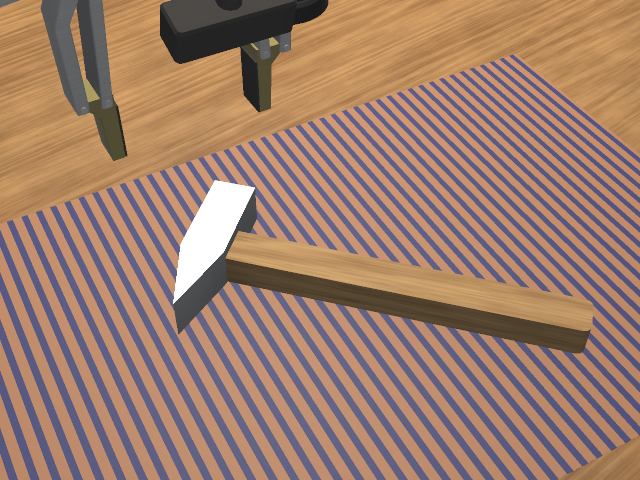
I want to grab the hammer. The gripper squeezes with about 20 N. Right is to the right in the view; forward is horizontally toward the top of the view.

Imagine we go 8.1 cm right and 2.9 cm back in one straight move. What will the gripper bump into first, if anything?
Nothing
